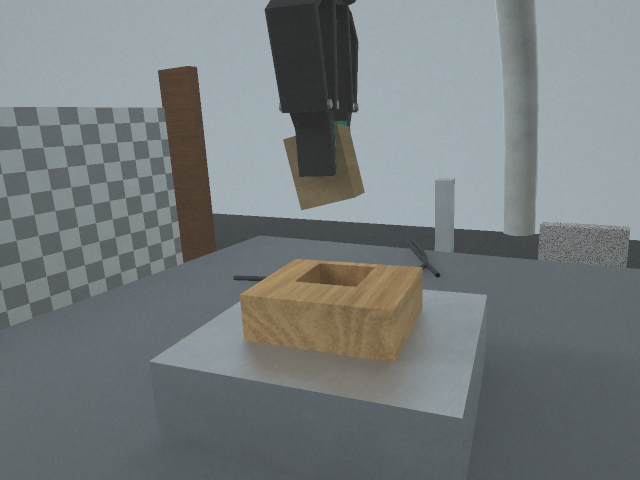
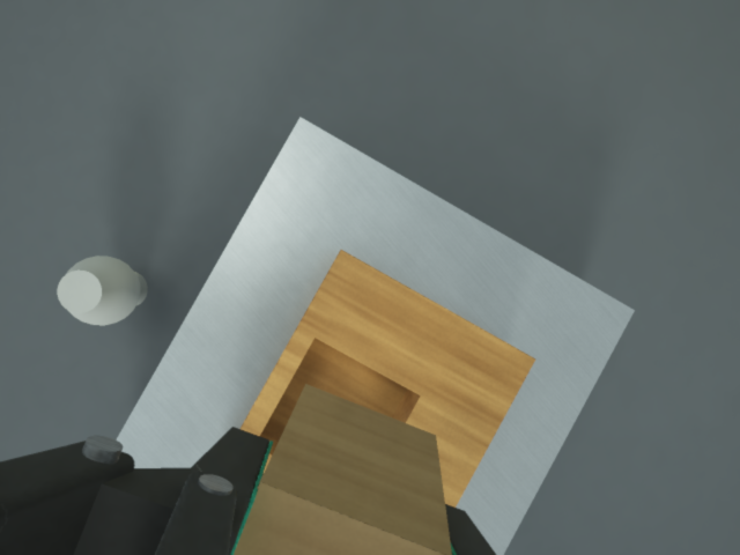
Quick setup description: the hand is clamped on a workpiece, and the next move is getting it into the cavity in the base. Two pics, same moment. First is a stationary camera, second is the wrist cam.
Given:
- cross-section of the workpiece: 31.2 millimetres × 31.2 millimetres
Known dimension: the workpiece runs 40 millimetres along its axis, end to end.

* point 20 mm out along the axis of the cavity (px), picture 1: (335, 241)
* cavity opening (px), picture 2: (338, 420)
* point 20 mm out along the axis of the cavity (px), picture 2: (340, 439)
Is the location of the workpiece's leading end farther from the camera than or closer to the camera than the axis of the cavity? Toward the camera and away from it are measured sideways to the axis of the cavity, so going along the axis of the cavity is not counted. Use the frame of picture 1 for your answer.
closer
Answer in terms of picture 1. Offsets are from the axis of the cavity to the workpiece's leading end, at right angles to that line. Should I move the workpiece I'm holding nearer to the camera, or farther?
I should move it farther.
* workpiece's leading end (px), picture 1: (334, 201)
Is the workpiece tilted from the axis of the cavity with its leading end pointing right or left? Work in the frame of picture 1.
right
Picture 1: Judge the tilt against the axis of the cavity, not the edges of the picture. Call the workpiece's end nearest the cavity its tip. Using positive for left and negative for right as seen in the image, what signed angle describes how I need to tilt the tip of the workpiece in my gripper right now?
11°
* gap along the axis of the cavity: 44.3 mm
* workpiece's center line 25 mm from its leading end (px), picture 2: (332, 539)
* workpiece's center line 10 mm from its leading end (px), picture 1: (330, 184)
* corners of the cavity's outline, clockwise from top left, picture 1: (294, 281), (319, 263), (375, 267), (356, 286)
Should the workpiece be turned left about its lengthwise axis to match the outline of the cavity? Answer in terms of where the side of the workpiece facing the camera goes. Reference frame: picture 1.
yes
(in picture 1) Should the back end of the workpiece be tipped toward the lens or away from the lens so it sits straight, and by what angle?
Toward the lens, 7°
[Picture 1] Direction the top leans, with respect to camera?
Away from the camera.
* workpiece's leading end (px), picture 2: (346, 468)
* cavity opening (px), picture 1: (336, 274)
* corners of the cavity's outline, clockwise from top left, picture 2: (314, 337), (420, 395), (361, 502), (254, 445)
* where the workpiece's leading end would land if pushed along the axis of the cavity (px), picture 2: (340, 418)
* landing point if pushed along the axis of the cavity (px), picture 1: (337, 274)
